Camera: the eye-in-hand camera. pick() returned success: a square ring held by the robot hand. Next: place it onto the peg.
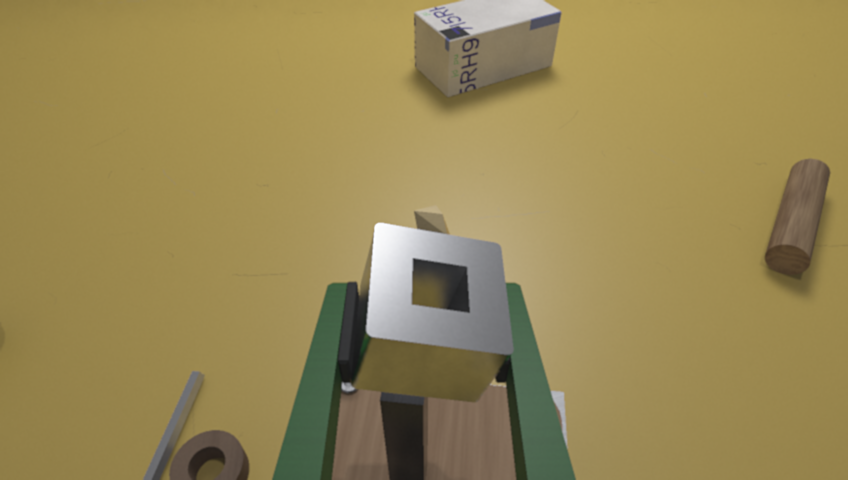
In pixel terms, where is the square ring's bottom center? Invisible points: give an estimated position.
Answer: (416, 338)
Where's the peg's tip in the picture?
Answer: (404, 382)
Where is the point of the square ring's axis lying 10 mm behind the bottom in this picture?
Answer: (429, 310)
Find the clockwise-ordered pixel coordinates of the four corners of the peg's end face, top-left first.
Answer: (386, 361), (428, 366), (423, 405), (379, 400)
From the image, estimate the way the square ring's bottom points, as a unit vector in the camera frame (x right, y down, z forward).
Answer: [-0.24, 0.65, 0.72]
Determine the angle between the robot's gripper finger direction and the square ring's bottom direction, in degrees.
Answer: 88
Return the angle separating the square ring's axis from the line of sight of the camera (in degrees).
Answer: 34
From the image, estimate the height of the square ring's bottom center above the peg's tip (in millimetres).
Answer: 17.0
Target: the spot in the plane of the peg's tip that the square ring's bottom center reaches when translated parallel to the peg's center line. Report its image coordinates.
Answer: (417, 383)
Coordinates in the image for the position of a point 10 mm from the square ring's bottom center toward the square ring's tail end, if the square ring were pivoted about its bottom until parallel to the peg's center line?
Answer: (416, 307)
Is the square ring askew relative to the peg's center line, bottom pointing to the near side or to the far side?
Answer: far side
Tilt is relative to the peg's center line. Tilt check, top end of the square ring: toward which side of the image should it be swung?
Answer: Left
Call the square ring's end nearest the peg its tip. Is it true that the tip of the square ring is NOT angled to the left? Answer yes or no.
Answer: no
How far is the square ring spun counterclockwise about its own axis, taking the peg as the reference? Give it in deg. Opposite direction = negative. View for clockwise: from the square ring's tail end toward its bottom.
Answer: +7
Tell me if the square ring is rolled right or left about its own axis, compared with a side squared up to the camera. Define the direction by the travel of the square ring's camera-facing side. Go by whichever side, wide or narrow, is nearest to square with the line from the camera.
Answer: right
